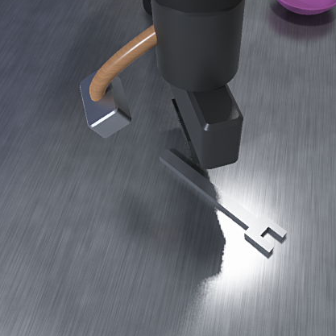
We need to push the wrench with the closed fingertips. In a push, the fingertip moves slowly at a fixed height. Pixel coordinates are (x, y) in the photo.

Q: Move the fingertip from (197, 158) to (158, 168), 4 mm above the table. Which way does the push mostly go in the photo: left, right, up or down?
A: left

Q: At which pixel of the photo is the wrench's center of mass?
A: (221, 200)

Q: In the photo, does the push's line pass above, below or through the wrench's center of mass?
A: Above it

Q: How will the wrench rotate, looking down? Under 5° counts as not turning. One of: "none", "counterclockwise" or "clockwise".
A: counterclockwise
